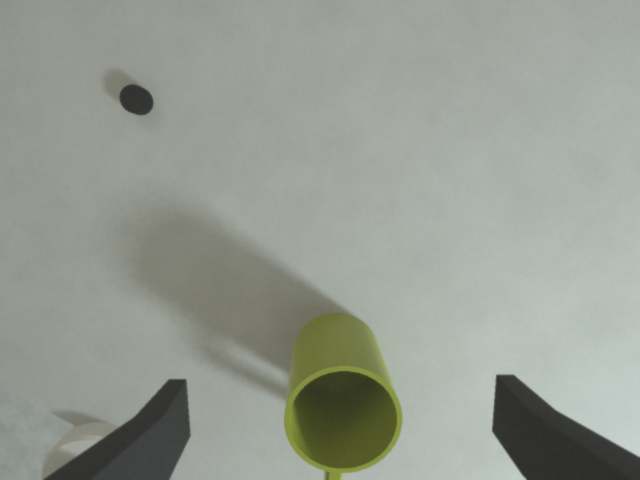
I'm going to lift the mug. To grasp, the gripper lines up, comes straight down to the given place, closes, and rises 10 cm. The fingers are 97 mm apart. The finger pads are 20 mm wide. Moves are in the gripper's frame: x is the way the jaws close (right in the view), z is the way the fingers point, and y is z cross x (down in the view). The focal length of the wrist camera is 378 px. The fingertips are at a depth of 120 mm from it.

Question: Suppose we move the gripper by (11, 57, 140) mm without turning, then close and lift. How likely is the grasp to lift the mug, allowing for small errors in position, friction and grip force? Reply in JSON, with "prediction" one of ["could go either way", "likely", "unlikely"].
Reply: {"prediction": "could go either way"}
